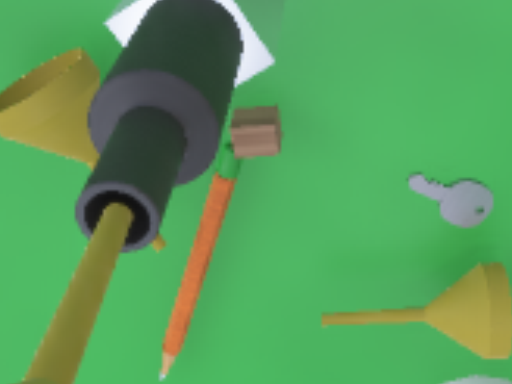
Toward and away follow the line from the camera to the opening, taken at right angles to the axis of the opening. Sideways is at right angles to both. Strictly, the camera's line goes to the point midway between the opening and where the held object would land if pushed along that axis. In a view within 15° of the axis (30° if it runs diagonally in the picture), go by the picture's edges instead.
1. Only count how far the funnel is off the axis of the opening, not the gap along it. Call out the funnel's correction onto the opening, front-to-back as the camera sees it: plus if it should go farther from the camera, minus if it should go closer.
+1.2 mm
